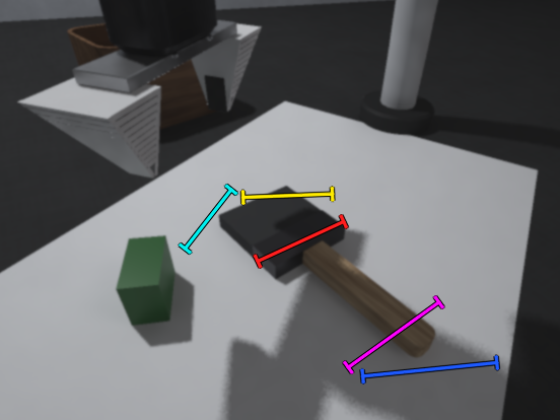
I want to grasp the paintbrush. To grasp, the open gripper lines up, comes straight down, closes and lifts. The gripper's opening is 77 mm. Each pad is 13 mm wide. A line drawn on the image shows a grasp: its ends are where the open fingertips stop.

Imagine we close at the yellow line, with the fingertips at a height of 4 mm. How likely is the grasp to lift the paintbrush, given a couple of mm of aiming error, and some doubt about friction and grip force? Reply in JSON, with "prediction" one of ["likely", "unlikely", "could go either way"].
{"prediction": "unlikely"}
